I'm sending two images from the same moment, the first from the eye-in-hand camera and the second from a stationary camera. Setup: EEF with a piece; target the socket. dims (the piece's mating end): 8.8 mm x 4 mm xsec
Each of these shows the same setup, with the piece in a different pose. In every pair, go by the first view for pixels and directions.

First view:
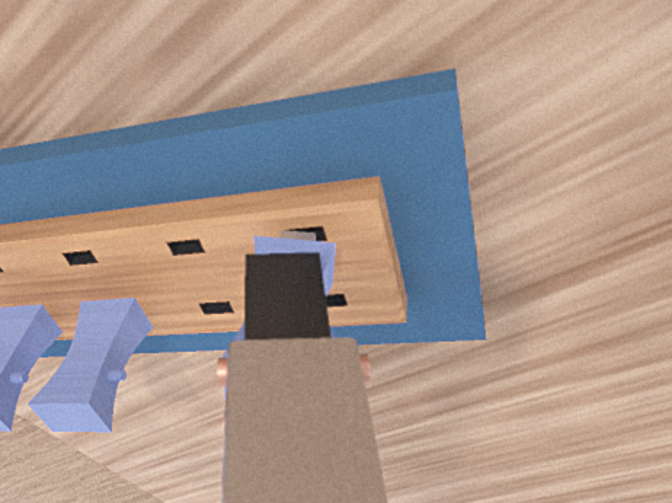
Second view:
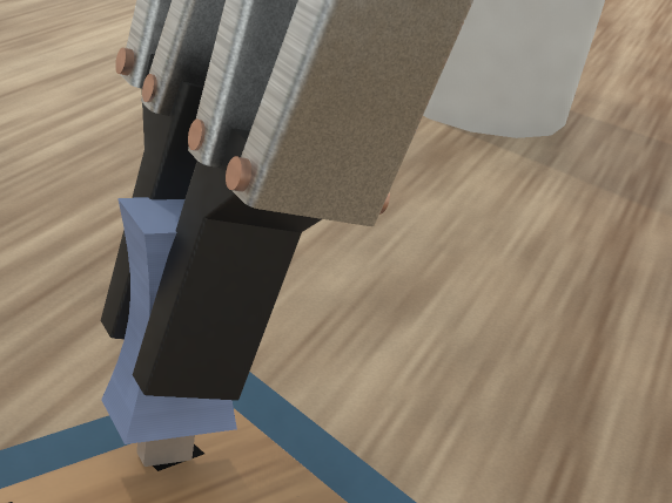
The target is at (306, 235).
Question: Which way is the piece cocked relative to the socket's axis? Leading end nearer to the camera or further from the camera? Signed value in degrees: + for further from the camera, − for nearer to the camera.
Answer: 2
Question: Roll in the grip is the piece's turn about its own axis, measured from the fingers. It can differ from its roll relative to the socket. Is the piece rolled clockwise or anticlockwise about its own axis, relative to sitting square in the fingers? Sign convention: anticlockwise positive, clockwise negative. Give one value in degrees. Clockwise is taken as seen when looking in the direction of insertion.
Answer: 0
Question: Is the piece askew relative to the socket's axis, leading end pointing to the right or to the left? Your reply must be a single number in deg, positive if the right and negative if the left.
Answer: -1
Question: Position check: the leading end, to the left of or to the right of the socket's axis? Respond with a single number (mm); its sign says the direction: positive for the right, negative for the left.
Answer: -1.9

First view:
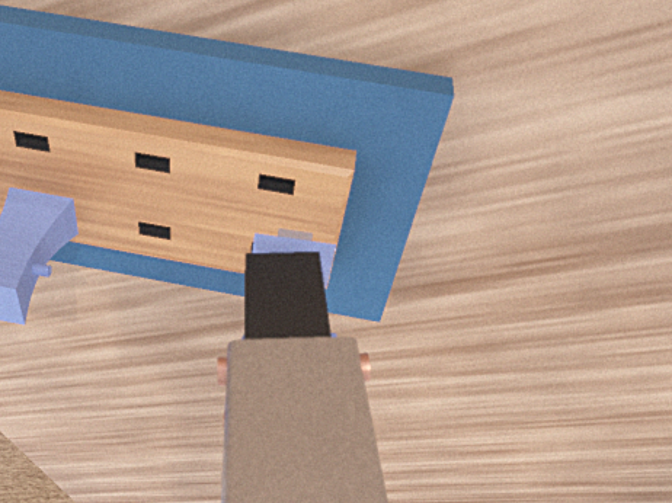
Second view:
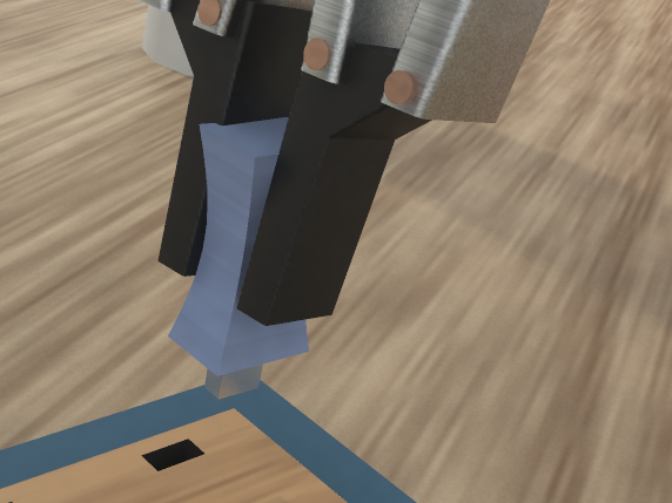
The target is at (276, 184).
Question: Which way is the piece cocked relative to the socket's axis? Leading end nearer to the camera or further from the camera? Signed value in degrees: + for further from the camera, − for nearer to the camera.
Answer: 0
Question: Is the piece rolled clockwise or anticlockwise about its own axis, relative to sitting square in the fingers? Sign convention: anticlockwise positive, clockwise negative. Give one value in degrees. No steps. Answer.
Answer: -6
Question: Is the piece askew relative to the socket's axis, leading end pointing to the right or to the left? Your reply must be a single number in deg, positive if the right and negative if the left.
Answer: -3
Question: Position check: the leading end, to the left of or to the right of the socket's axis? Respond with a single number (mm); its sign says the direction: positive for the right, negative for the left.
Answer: 7.8

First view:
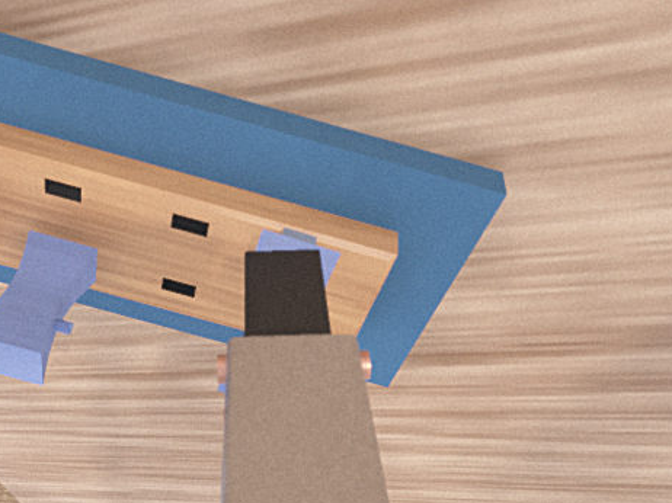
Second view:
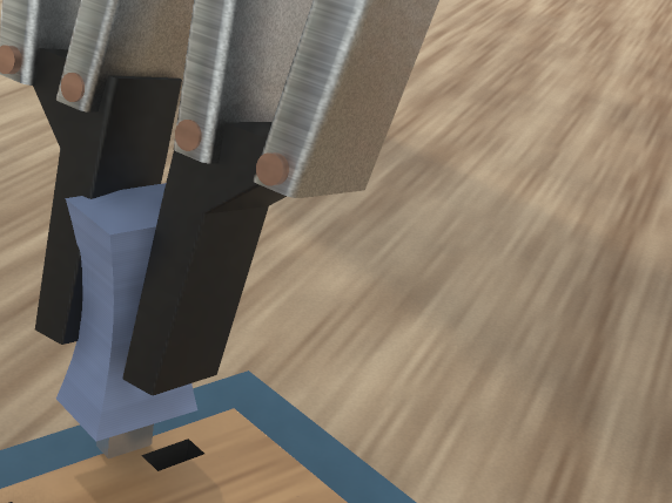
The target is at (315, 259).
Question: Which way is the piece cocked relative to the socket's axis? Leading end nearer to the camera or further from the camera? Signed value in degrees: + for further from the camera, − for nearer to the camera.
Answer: 0
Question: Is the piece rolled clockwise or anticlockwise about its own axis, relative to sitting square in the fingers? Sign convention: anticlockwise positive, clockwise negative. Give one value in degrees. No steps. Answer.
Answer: -16
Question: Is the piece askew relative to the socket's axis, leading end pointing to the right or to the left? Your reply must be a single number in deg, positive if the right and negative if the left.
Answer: 0
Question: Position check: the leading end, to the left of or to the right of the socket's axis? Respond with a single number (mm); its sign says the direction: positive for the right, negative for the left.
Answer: -5.4

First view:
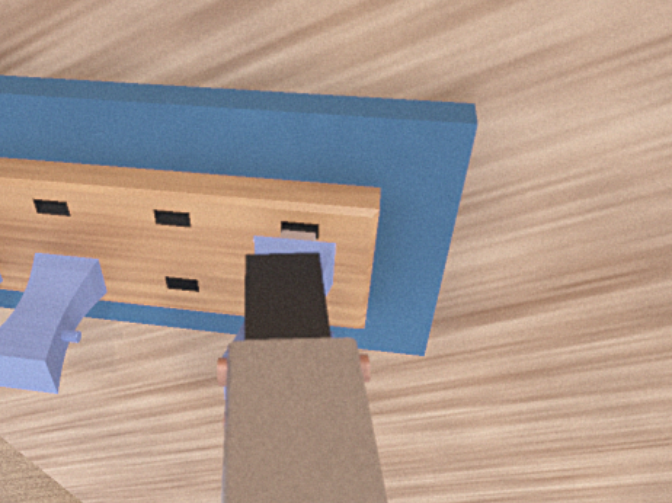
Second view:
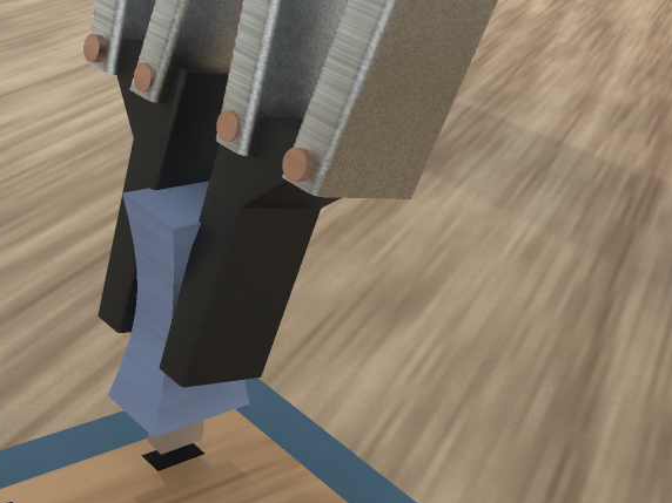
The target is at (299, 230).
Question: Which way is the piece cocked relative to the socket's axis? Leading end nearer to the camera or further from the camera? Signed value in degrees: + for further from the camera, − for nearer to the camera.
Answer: 0
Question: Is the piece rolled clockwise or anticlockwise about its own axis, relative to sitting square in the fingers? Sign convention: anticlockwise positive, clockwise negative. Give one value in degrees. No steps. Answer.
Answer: 0
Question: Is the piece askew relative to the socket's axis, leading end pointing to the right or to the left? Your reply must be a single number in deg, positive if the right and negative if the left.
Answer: 0
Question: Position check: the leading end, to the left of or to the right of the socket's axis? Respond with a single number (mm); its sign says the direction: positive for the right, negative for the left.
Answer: 0.0

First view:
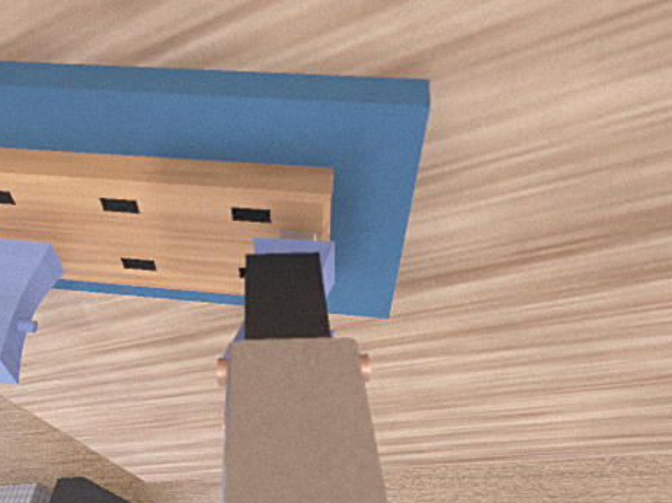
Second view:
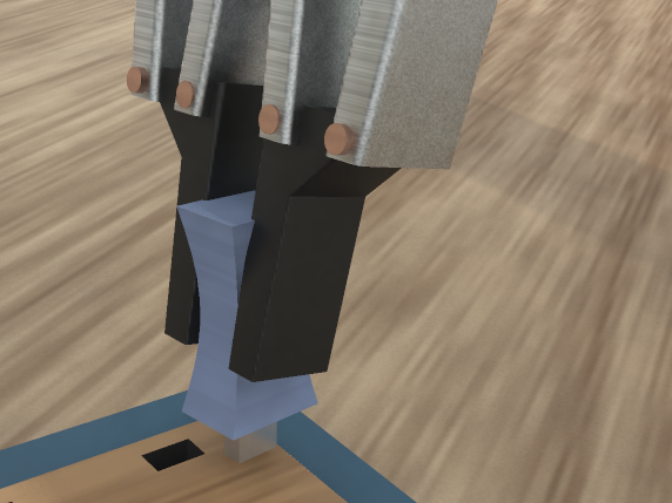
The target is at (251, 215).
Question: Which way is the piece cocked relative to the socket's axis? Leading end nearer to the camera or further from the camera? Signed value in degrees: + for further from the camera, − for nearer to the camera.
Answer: 9
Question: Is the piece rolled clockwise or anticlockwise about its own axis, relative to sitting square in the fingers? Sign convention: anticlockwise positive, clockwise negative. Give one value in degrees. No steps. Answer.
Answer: 3
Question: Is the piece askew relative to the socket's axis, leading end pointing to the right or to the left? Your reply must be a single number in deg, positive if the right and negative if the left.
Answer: 3
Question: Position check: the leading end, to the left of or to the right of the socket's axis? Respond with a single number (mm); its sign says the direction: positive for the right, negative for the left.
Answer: 12.9

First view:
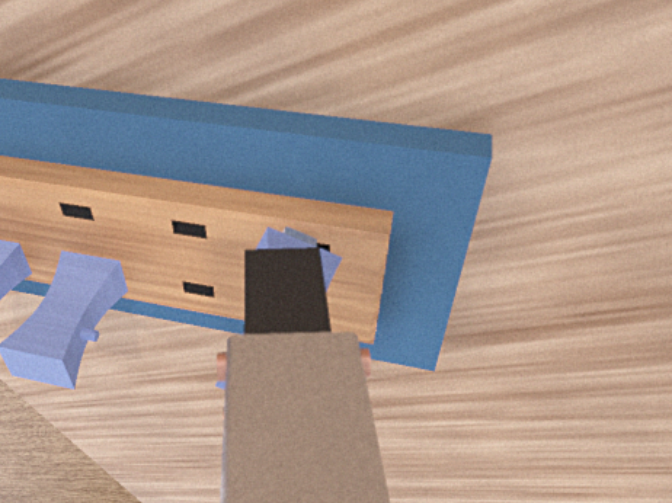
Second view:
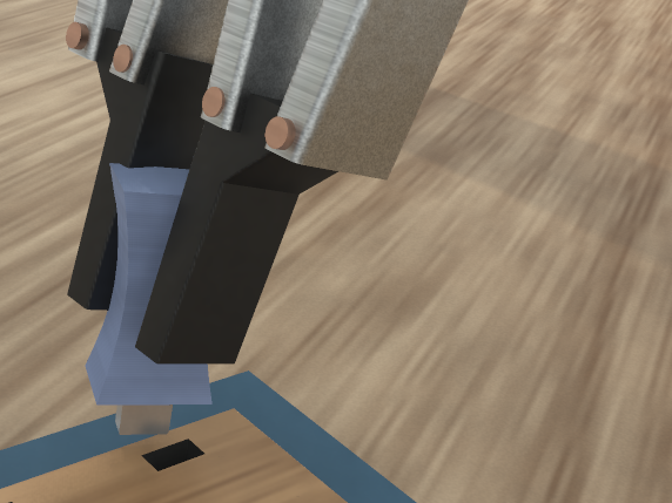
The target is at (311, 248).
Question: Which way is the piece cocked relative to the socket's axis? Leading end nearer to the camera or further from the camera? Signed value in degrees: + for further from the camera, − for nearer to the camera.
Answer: 4
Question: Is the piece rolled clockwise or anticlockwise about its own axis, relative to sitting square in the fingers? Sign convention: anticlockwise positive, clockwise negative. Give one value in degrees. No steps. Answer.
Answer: -23
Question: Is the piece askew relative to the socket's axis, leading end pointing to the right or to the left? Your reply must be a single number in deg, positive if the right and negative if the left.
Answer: -5
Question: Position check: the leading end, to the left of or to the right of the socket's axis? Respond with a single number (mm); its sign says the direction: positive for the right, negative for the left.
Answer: -4.0
